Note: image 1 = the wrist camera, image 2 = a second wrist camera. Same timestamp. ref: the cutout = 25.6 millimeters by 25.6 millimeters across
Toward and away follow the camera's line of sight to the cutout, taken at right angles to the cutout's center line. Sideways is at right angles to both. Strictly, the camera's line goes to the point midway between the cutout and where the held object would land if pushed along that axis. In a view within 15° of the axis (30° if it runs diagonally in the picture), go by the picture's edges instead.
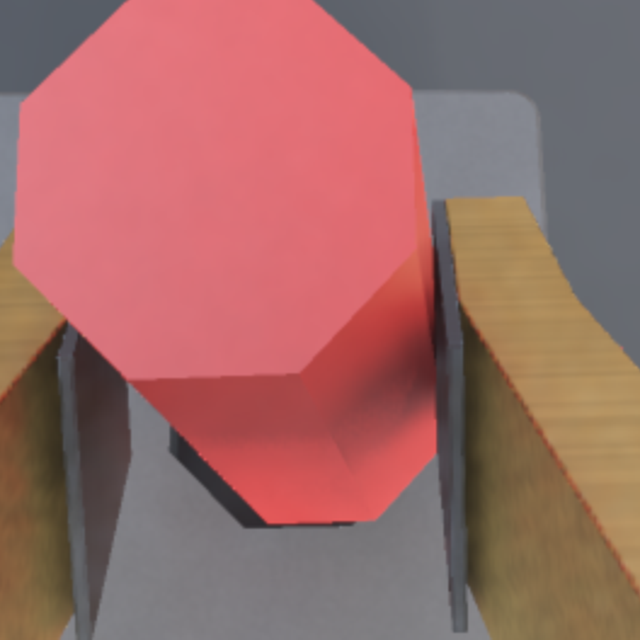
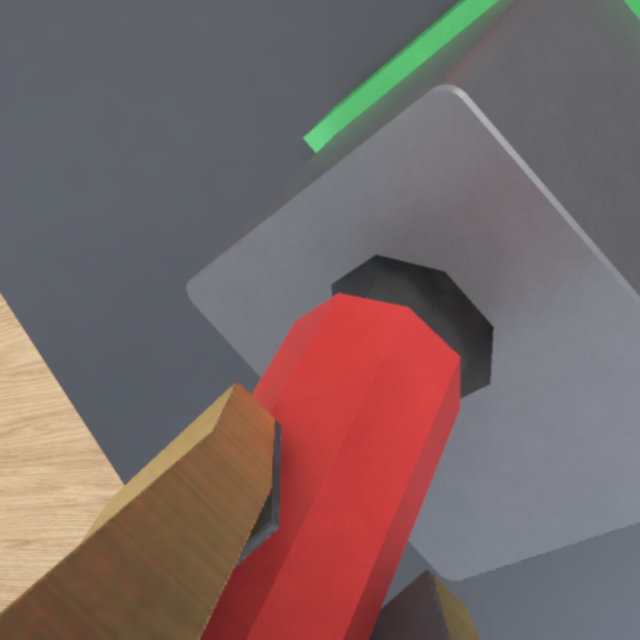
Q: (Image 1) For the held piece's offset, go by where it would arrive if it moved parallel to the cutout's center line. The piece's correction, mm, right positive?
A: -2 mm
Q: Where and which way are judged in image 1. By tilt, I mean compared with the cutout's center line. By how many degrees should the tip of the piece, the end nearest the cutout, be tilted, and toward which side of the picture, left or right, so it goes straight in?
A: 7° to the left
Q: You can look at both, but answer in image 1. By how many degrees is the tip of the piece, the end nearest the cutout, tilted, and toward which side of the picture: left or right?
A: 7° to the right
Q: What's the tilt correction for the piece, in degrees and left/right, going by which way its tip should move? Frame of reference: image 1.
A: 7° left
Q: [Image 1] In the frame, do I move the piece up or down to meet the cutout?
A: up
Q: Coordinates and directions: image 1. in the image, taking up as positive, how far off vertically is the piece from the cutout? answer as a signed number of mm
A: -1 mm
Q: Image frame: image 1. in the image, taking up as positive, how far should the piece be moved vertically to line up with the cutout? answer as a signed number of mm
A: +1 mm
